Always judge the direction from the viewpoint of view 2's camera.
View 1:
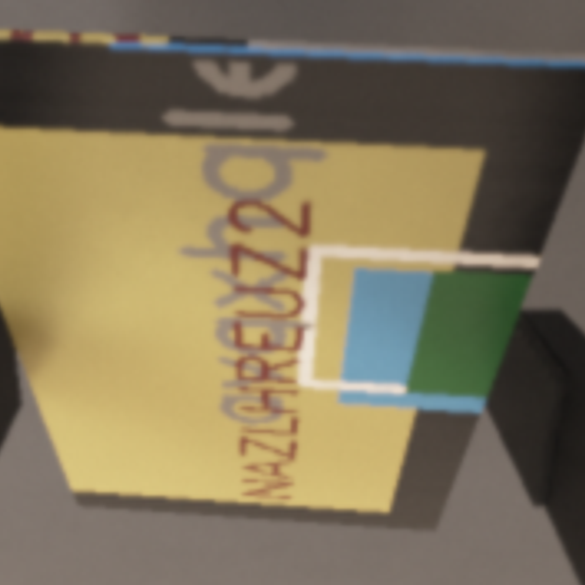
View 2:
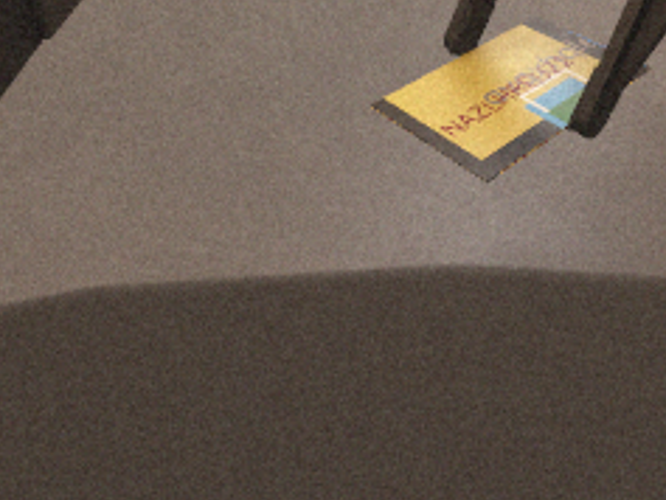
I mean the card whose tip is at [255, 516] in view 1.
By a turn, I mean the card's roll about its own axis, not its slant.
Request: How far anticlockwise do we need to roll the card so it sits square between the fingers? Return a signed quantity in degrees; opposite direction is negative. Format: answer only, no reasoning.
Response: -5

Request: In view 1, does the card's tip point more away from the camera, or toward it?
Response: away

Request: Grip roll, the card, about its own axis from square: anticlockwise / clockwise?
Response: anticlockwise
